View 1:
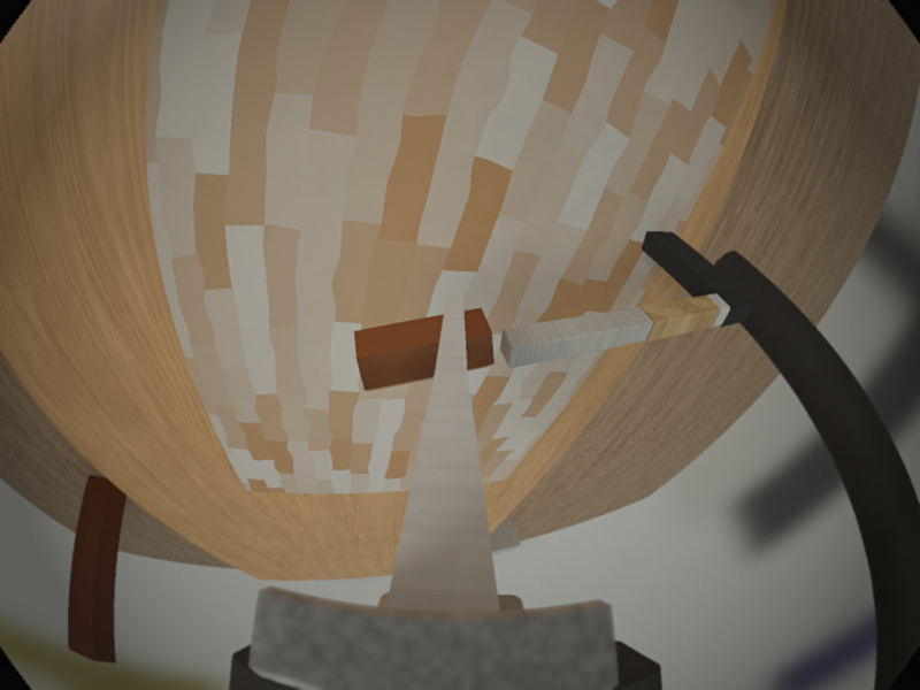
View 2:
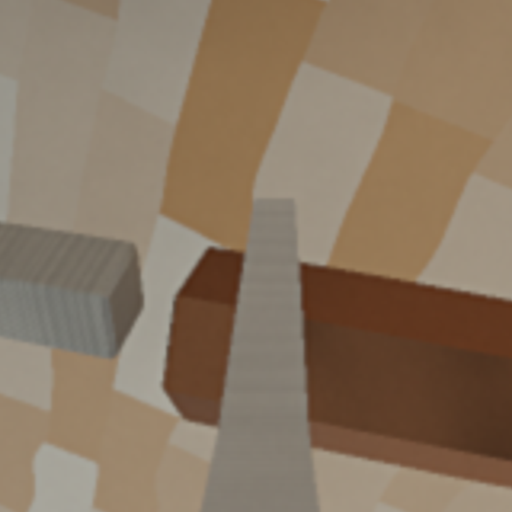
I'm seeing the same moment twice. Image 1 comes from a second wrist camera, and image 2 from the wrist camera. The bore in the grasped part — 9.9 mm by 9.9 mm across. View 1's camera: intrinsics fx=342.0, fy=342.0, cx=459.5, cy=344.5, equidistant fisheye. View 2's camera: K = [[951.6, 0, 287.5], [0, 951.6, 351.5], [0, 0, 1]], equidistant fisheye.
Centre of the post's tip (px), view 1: (505, 348)
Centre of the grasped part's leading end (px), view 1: (484, 338)
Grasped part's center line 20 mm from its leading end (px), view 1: (419, 351)
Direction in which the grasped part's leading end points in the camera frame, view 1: [0.97, -0.19, 0.18]
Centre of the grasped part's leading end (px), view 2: (193, 334)
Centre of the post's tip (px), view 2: (127, 301)
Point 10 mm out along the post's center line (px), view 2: (216, 317)
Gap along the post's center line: 6.6 mm
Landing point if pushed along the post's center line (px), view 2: (137, 323)
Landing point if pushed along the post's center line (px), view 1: (505, 334)
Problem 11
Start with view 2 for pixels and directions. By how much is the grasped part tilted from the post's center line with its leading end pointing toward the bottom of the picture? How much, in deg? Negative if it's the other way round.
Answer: 0
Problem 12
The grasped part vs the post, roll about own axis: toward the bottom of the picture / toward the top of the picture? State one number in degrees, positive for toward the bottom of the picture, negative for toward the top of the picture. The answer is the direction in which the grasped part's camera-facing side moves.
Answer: 23
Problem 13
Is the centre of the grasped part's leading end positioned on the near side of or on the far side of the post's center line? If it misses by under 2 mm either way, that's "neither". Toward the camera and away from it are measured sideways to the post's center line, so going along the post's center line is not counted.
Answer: Far side
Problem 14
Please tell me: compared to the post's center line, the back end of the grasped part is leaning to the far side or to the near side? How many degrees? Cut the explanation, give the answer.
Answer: 1° to the near side
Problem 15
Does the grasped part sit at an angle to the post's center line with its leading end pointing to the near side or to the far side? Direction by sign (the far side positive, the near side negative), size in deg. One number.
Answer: 1
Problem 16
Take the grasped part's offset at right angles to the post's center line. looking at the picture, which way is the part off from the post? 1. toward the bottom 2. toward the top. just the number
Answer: 1
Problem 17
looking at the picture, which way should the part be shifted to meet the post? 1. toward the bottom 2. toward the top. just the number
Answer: 2
